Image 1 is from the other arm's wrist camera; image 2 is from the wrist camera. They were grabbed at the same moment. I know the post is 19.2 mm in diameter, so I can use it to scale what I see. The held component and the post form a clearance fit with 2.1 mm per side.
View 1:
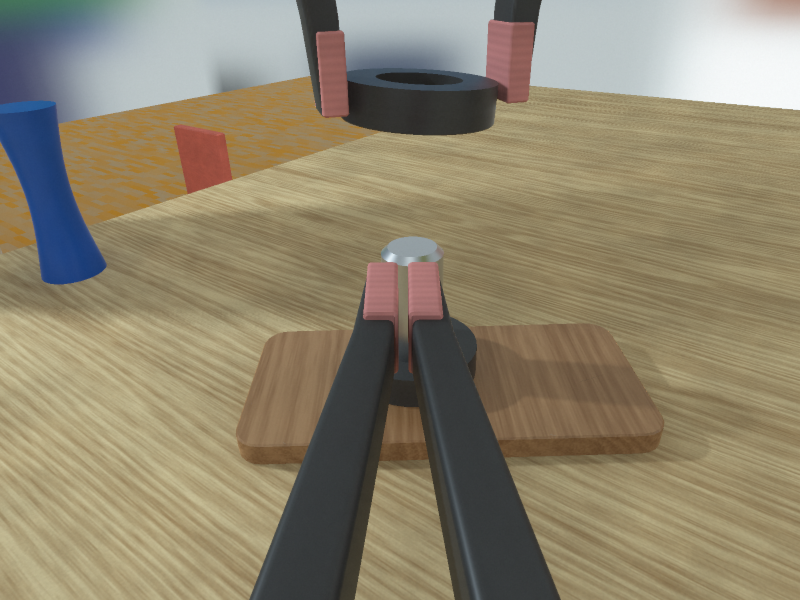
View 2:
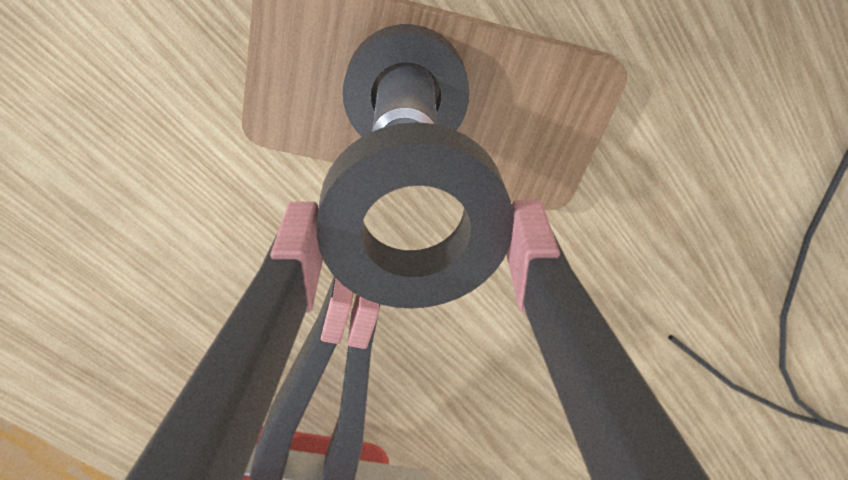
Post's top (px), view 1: [412, 246]
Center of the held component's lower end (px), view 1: [417, 118]
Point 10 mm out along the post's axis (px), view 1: [411, 215]
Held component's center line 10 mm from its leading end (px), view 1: [419, 79]
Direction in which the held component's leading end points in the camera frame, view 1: [-0.04, 0.88, 0.47]
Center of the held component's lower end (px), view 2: [412, 208]
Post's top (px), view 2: [404, 143]
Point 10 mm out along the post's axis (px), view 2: [404, 159]
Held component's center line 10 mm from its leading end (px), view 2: [416, 233]
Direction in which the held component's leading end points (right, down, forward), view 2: [-0.07, -0.57, 0.82]
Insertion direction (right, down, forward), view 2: [0.00, -0.57, 0.82]
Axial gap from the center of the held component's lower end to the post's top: 37.3 mm
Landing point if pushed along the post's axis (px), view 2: [412, 138]
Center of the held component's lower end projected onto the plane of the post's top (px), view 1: [418, 243]

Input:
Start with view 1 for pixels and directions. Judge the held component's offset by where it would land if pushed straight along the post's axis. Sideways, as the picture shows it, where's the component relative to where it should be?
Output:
Too far right

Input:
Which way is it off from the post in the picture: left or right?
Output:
Right

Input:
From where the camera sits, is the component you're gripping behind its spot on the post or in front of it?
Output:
Behind

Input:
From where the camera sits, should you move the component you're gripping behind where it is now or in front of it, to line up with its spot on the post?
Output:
In front

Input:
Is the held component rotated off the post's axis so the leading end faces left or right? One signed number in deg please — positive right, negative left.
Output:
-3.7

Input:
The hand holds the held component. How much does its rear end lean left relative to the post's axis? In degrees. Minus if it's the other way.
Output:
-3.7

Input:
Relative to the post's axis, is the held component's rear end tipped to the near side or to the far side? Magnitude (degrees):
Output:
Far side, 1.2 degrees
